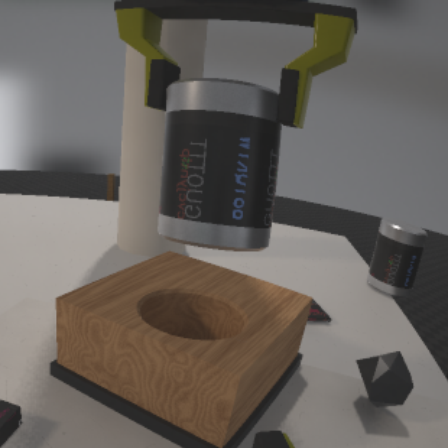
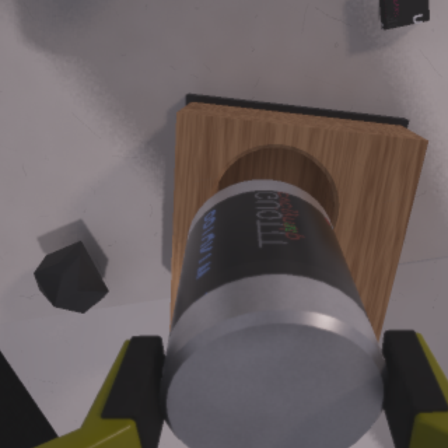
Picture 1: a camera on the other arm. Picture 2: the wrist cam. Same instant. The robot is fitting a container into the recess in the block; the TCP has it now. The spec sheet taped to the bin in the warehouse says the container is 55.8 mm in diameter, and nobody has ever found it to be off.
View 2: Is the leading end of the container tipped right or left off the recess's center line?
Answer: Left
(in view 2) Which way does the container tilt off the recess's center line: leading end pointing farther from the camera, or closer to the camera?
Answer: Closer
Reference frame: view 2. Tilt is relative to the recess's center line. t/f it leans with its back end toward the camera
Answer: false
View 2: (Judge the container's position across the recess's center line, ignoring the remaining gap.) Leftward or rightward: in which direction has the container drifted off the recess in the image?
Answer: Leftward
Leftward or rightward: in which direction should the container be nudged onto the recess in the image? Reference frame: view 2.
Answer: Rightward
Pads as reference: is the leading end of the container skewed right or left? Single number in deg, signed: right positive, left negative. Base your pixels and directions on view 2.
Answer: -3
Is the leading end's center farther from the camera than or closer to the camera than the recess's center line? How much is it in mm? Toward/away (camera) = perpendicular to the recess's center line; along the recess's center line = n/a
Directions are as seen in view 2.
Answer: Farther, 0.2 mm
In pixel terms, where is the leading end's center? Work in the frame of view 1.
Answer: (212, 240)
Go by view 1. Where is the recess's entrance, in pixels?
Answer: (192, 311)
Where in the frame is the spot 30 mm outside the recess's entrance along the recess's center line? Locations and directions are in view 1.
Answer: (199, 258)
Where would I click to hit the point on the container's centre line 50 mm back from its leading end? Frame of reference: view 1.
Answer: (222, 140)
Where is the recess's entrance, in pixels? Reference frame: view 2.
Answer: (274, 209)
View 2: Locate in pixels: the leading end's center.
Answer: (260, 244)
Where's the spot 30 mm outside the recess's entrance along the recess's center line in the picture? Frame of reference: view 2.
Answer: (275, 233)
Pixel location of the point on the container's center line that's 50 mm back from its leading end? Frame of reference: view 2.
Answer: (269, 333)
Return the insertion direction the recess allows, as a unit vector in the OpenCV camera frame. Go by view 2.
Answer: [0.00, -0.39, 0.92]
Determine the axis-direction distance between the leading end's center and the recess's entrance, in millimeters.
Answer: 41.1 mm
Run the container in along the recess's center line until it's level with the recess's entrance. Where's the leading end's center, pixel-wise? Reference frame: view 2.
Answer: (262, 209)
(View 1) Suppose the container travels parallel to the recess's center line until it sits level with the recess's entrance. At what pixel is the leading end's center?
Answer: (202, 314)
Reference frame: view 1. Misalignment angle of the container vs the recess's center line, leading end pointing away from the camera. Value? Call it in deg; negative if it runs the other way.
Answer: -8
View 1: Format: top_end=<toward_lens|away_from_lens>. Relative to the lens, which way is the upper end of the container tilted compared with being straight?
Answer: top_end=away_from_lens
